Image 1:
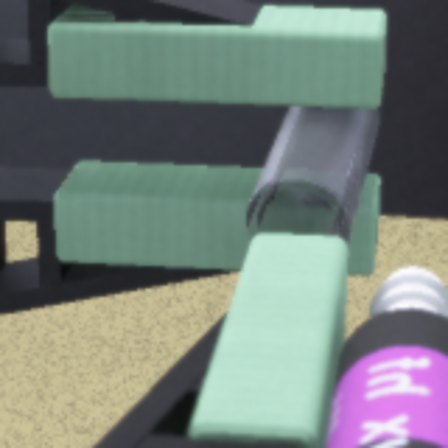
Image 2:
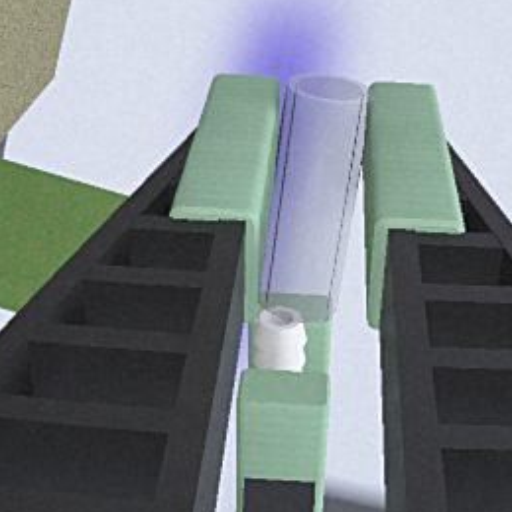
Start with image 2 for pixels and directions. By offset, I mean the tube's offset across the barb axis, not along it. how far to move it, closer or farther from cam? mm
farther, 12.0 mm
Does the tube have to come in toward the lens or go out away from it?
out
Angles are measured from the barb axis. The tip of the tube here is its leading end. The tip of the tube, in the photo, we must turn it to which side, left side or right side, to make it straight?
right
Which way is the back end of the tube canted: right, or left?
It's canted right.
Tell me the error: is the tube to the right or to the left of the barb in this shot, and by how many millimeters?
To the right, 2.3 millimeters
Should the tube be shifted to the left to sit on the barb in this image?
Yes
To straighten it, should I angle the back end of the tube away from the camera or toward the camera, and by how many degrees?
Toward the camera, 3 degrees
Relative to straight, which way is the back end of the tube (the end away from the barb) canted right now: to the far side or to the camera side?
Far side
